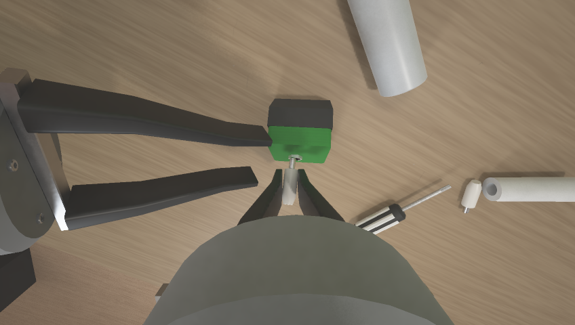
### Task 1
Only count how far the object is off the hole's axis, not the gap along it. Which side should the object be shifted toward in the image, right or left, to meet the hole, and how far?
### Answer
Right, 2.1 mm
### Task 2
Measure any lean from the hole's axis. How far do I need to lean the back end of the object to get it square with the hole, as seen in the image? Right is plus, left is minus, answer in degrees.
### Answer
2.0°
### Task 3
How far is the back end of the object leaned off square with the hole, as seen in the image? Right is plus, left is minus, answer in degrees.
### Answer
-2.0°
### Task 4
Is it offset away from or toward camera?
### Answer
Toward
